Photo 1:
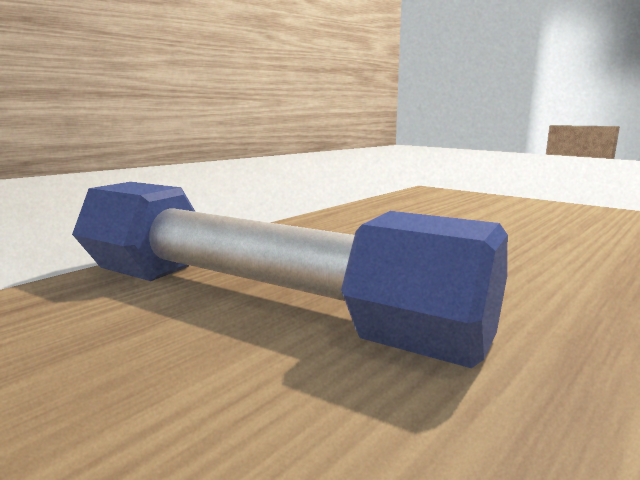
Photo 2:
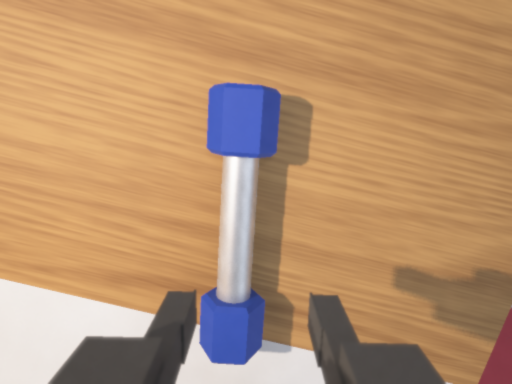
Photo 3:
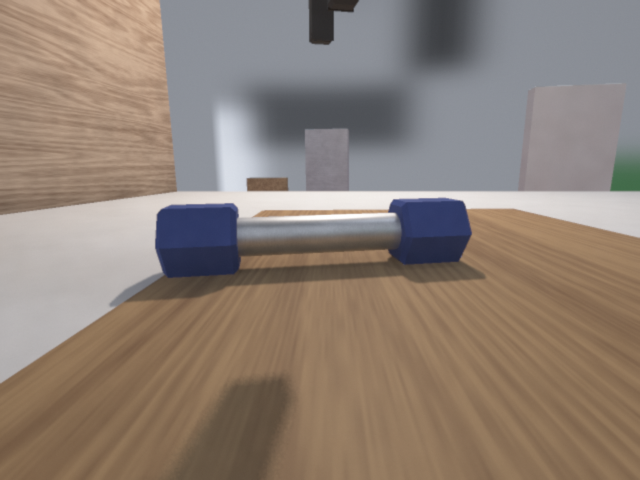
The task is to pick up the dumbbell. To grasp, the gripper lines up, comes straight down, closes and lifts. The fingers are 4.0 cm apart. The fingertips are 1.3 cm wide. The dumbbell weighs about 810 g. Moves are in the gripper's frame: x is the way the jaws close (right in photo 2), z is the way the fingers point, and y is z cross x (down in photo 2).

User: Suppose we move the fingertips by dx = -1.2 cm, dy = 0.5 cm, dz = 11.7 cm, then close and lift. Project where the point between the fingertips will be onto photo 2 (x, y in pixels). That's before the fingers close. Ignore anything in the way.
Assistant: (237, 227)

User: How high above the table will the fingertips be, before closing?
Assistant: 1.9 cm

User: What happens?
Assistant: It's held firmly, and lifts cleanly.
